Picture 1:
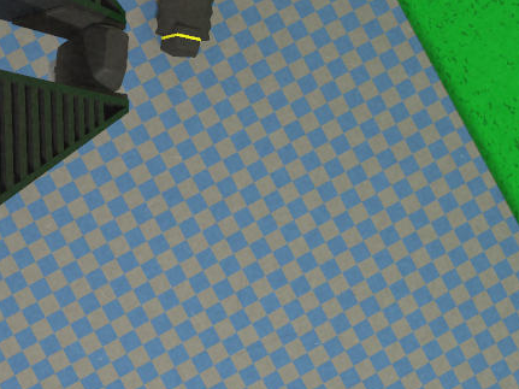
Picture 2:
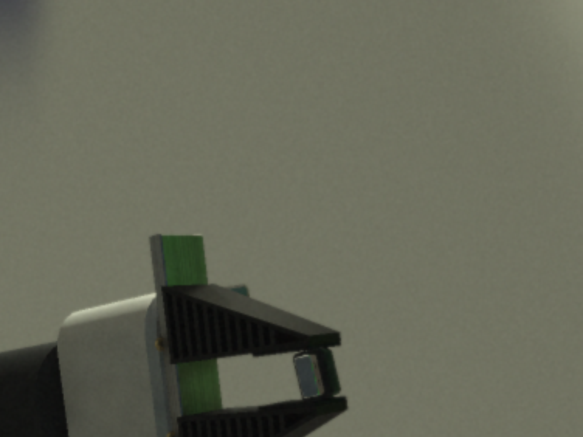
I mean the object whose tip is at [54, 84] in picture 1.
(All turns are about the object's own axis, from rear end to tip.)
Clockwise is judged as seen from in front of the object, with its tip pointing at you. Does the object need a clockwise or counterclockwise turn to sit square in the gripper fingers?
Clockwise

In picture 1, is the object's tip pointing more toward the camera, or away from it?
Away
